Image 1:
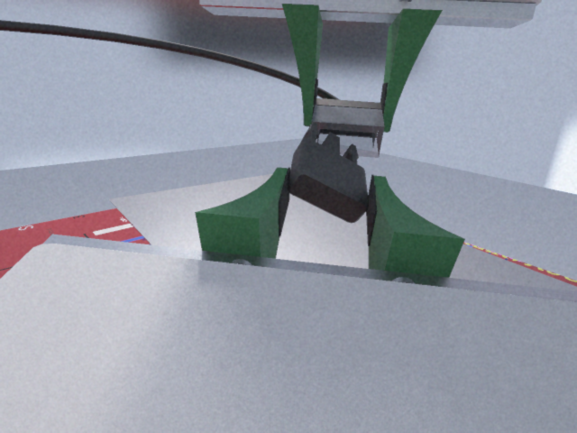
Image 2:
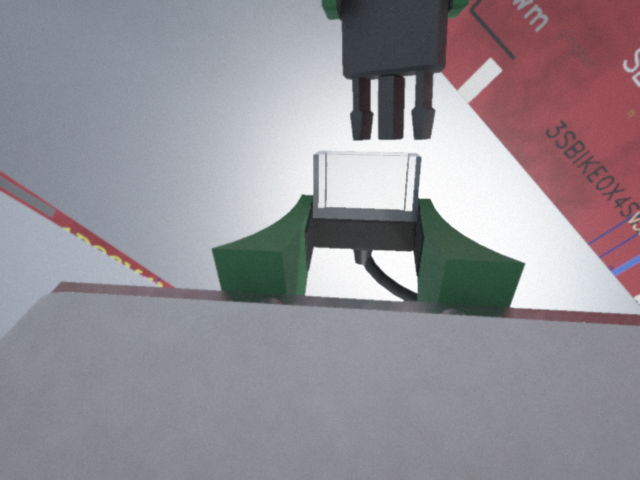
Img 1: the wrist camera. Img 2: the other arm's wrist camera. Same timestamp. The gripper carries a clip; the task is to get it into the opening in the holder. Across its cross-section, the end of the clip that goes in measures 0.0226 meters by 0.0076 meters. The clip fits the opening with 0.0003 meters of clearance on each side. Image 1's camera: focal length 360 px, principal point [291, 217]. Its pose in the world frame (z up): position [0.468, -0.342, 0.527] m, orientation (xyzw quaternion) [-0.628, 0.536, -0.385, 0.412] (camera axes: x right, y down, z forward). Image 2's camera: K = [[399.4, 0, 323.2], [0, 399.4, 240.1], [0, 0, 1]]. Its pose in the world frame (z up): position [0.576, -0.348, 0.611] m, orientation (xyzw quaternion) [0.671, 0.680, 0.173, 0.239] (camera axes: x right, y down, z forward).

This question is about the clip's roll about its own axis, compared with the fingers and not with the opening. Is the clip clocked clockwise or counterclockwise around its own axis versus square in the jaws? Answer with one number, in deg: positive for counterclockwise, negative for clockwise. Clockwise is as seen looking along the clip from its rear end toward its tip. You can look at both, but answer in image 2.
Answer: -28

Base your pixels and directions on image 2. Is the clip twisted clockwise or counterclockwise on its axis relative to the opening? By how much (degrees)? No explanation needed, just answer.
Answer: 28° clockwise

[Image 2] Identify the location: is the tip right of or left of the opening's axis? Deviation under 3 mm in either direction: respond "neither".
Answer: right

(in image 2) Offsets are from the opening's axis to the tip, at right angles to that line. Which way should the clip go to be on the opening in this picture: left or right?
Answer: left

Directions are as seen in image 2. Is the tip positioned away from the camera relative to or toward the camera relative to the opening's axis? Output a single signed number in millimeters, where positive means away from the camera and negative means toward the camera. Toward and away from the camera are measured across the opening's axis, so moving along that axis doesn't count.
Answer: -0.5

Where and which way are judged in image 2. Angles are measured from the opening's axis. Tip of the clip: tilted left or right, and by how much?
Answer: Right by 3°
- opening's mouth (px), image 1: [345, 140]
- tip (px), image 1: [329, 141]
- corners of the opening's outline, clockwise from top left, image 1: [318, 128], [376, 132], [372, 151], [316, 146]
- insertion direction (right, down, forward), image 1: [0.13, -0.61, 0.78]
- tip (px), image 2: [390, 140]
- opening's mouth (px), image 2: [367, 153]
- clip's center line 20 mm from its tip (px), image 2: [392, 61]
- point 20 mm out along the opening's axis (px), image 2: [370, 77]
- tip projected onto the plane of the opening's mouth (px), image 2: [390, 154]
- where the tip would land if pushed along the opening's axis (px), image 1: [330, 137]

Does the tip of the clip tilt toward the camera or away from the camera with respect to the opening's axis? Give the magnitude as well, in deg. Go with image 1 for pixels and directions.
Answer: 1° toward

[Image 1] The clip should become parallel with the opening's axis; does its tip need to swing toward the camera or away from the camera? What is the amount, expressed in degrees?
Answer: 1° away
